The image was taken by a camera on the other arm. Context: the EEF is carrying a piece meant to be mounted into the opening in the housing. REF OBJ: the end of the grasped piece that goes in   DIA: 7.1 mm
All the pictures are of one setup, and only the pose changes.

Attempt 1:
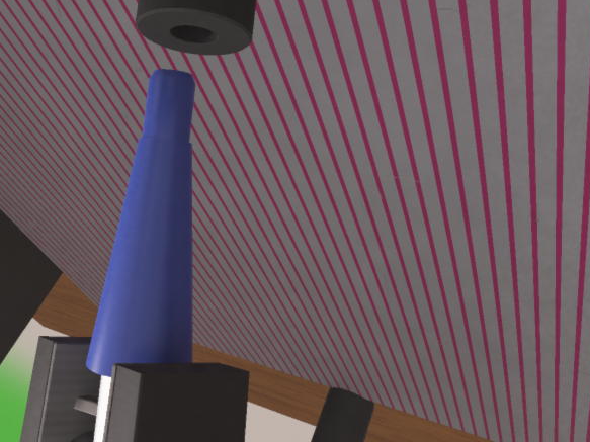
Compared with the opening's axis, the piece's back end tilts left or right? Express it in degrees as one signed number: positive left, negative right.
-1.1

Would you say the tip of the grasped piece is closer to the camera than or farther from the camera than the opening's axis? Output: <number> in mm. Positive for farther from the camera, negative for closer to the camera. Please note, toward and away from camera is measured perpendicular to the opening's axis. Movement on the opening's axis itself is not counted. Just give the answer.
0

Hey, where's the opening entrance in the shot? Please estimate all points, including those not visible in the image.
(193, 35)

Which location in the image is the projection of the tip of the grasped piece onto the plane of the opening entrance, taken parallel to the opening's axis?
(178, 32)

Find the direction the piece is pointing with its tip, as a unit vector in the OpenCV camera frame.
[0.10, -0.99, 0.09]

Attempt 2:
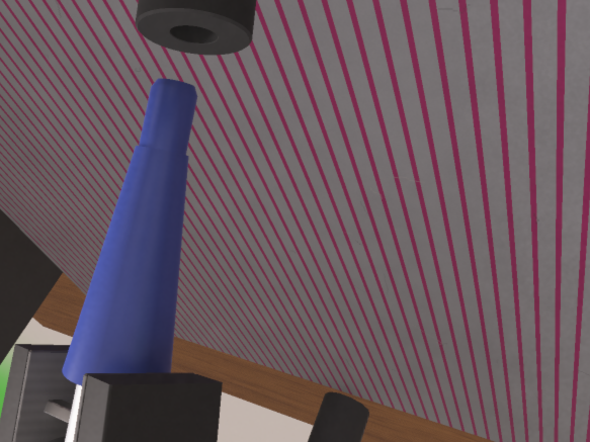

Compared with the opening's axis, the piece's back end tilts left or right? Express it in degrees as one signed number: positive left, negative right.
+3.8

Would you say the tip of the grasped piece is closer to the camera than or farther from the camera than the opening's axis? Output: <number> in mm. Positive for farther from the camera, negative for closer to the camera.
-1

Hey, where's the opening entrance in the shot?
(193, 35)

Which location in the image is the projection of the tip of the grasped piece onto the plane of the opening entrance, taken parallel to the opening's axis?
(183, 31)

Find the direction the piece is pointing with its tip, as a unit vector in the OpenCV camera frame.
[0.18, -0.98, 0.09]

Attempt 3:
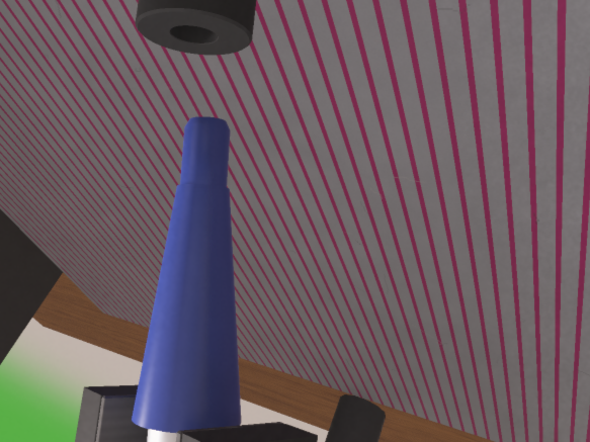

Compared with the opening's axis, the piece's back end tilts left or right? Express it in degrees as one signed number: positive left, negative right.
-2.7

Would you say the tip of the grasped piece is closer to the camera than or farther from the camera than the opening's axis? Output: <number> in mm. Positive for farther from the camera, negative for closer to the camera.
+3

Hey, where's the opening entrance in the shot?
(193, 35)

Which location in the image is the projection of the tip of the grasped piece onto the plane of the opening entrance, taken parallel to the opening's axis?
(217, 44)

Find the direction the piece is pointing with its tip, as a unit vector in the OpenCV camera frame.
[0.05, -0.98, 0.21]

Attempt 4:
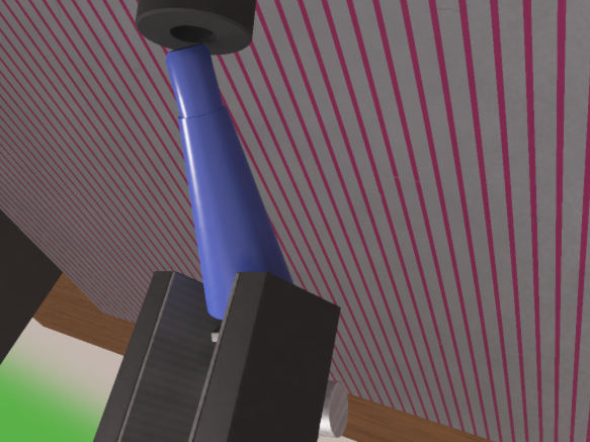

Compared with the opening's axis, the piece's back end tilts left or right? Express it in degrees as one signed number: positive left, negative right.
-22.2

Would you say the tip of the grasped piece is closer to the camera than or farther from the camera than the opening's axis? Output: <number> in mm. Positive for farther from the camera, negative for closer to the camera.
+2

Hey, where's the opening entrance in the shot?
(193, 35)

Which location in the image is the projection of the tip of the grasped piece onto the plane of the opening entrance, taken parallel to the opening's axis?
(186, 38)

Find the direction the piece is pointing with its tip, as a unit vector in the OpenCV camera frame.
[-0.23, -0.95, -0.21]

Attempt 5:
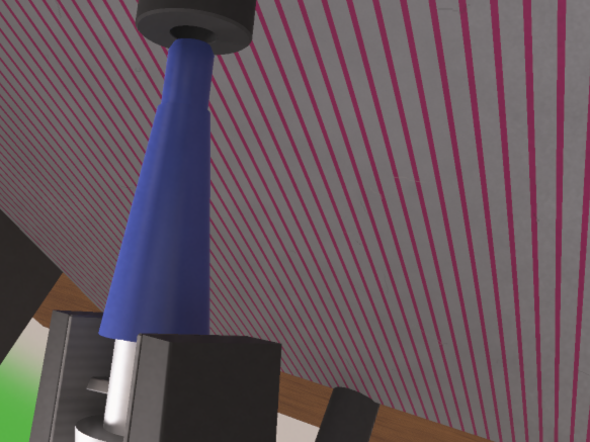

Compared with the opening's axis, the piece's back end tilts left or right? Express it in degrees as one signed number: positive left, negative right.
0.0

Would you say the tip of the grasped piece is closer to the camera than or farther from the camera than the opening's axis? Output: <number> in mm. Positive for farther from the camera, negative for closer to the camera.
0

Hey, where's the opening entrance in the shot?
(193, 35)

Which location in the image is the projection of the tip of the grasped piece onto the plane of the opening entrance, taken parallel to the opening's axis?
(193, 35)

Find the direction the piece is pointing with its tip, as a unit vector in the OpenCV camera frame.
[0.10, -0.97, 0.21]

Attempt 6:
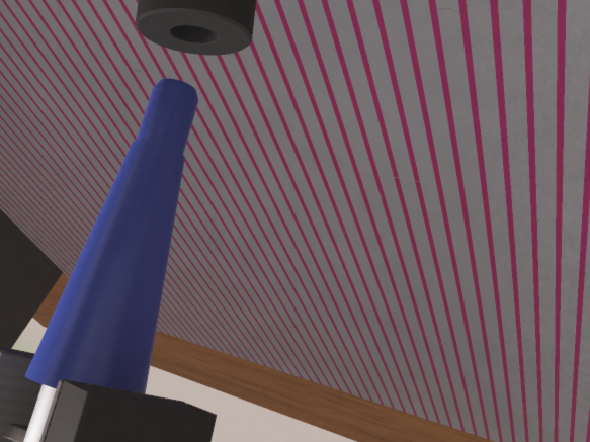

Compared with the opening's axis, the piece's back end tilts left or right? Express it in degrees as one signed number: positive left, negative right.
+8.8

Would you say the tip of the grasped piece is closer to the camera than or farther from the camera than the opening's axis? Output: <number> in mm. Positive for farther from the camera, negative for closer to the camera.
-1

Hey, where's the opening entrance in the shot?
(193, 35)

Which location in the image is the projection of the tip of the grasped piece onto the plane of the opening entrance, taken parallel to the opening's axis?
(185, 32)

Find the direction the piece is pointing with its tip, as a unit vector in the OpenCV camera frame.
[0.23, -0.92, 0.32]
